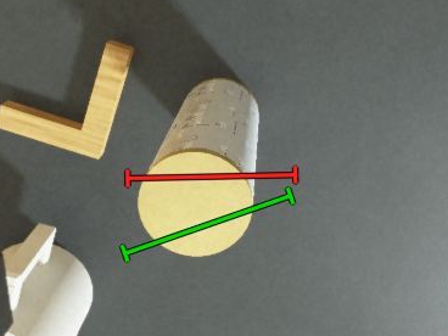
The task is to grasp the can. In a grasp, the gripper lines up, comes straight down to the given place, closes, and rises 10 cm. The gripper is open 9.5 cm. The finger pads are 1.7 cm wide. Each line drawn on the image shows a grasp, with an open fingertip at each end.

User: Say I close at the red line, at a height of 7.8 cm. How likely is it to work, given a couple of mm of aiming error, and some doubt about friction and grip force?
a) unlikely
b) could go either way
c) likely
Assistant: c
